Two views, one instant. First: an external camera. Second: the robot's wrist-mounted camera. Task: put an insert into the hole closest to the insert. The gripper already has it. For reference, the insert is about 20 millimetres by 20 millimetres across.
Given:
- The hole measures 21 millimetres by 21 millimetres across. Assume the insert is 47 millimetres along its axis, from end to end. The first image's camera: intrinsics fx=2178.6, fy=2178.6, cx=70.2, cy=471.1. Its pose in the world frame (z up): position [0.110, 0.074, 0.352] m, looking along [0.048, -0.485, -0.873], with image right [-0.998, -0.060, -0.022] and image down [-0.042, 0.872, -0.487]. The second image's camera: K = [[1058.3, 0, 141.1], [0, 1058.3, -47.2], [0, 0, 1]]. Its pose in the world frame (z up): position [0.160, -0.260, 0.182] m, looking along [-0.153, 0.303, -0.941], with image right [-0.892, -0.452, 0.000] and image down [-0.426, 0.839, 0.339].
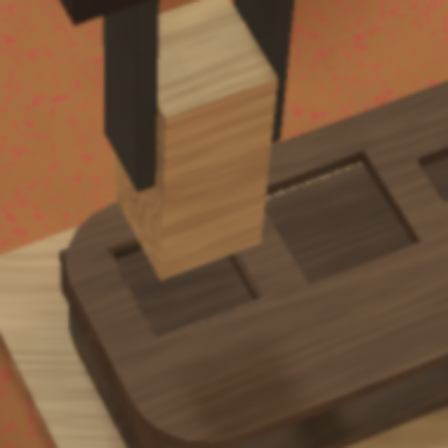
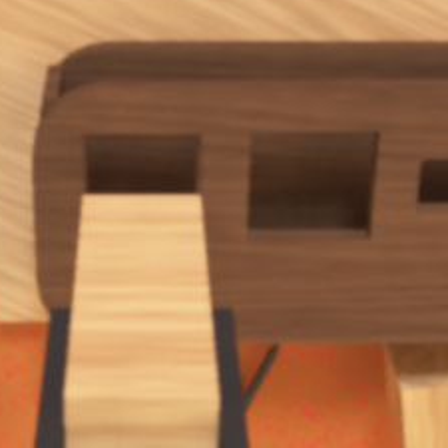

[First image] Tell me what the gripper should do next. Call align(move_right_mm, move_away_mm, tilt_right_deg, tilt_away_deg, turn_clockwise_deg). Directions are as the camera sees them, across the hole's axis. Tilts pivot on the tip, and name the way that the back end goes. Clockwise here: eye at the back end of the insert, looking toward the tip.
align(-0.1, 0.3, 0, 0, 0)
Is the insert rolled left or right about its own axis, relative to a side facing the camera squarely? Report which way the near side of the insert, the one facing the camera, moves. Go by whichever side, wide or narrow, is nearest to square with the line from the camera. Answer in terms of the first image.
Right
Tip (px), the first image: (187, 220)
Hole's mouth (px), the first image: (184, 273)
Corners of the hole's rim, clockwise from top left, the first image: (111, 250), (211, 213), (258, 296), (157, 335)
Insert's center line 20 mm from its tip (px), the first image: (190, 153)
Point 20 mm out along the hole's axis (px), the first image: (187, 211)
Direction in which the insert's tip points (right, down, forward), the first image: [0.02, 0.48, 0.88]
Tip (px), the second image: (141, 244)
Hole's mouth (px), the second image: (141, 187)
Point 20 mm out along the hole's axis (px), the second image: (141, 250)
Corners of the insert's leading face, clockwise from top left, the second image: (83, 194), (200, 194), (198, 291), (85, 291)
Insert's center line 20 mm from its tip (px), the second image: (141, 321)
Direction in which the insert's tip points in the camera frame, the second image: [0.00, -0.35, 0.94]
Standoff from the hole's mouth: 18 mm
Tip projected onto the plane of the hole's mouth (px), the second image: (141, 188)
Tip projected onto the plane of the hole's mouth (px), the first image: (185, 274)
